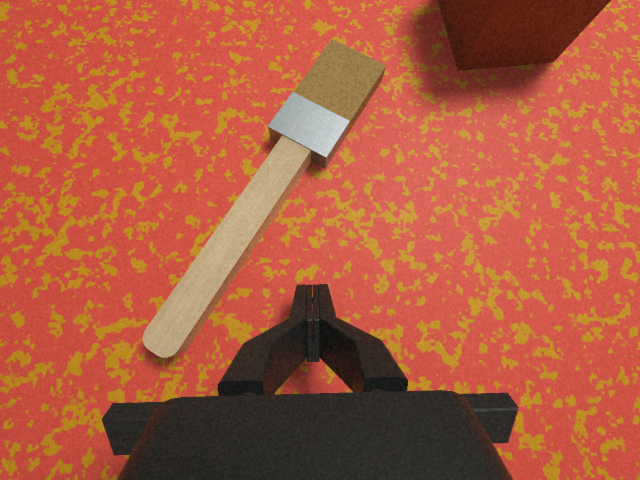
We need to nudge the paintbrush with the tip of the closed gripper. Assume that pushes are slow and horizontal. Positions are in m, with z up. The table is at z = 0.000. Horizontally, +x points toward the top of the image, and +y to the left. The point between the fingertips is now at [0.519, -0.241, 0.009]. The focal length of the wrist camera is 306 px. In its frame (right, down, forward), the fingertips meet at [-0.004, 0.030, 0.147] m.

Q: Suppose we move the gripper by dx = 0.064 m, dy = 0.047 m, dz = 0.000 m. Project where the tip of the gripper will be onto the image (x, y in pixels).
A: [223, 179]

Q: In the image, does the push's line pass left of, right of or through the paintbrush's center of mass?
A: Left of it

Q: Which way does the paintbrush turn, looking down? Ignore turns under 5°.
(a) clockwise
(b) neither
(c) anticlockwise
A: a

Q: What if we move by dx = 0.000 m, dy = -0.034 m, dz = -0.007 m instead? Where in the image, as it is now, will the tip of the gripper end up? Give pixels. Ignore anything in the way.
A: [379, 304]

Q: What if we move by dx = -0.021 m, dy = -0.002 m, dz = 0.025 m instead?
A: [318, 354]
